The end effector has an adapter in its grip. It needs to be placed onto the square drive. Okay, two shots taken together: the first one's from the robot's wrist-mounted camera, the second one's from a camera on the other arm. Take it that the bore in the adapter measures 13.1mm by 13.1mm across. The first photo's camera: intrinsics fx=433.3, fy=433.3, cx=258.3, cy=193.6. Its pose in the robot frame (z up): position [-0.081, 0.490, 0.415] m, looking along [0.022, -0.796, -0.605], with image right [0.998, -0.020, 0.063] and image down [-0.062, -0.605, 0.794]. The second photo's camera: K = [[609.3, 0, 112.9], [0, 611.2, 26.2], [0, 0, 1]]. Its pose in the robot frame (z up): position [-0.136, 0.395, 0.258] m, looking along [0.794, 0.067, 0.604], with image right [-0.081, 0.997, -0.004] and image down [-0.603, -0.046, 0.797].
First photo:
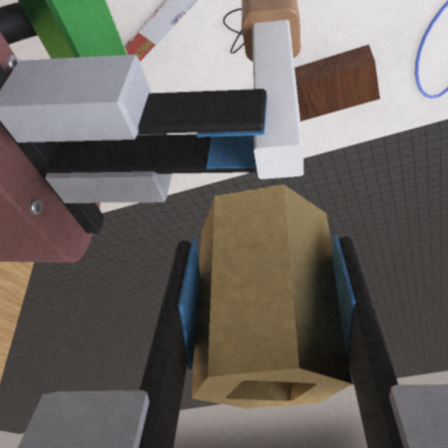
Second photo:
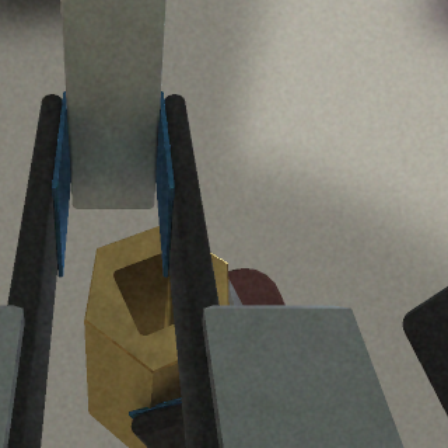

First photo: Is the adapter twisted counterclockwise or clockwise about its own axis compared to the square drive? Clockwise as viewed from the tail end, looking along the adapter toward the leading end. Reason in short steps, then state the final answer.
Across its leading end, its midline runs from (207, 214) to (313, 229)
Matched to the square drive, that would run from (207, 226) to (318, 217)
So it's rolled about 23° clockwise
Final answer: Clockwise
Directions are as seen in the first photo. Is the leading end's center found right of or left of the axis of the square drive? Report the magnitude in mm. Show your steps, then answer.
Leading end at (262, 222), square drive at (279, 162)
Gap along the axis ≈ 24.4 mm
Pushed straight on, it lands at (260, 143)
Its miss has a component of 18.4 px left
Scale that way ≈ 3.78 px/mm
Offset = 18.4 / 3.78 = 4.9 mm
Final answer: Left, 4.9 mm
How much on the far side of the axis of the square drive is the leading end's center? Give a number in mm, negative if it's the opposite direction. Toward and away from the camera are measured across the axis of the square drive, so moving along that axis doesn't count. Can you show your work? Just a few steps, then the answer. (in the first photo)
The first photo: leading end at (262, 222), square drive at (279, 162)
The second photo: leading end at (159, 290), square drive at (113, 177)
Let g be the gap along the axis, d the offset away from the first photo's camera, and s the offset to the right in the first photo
s ≈ -4.9 mm
In the first photo it looks 13.0 mm out along the axis: 0.75 g + 0.66 d + 0.02 s = 13.0
In the second photo it looks 8.2 mm across the axis (right is positive): -1.0 d - 0.05 s = 8.2
Solving: g = 24.5 mm, d = -8.0 mm
Final answer: -8.0
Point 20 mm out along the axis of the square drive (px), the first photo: (283, 224)
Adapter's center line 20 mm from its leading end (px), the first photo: (266, 307)
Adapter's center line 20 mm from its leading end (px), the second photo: (154, 347)
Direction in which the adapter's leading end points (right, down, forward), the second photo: [0.00, -0.82, -0.58]
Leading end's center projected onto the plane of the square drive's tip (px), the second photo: (165, 199)
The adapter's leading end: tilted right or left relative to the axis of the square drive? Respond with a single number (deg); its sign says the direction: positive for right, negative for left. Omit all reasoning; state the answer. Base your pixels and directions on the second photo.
0
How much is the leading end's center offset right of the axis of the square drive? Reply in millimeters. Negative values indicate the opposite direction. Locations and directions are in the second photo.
8.4
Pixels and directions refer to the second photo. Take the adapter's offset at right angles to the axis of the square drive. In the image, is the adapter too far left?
No
